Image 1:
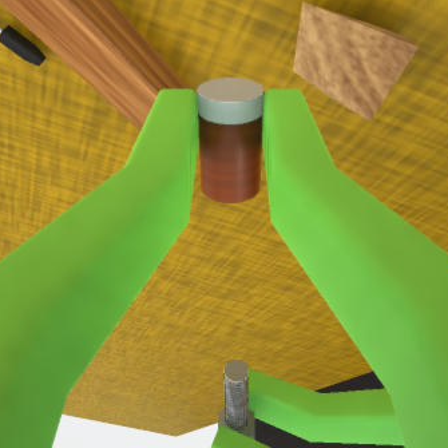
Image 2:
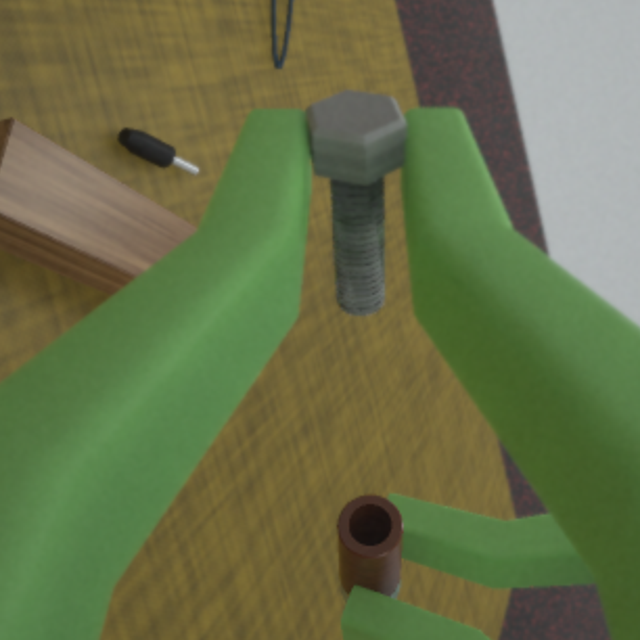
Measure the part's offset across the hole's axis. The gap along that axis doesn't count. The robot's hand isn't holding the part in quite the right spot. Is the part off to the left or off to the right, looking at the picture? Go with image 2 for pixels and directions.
It's off to the left.

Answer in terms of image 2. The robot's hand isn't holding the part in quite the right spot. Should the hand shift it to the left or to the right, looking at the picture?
It should shift it to the right.

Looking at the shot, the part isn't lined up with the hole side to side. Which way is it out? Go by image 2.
Left

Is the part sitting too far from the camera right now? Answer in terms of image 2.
No
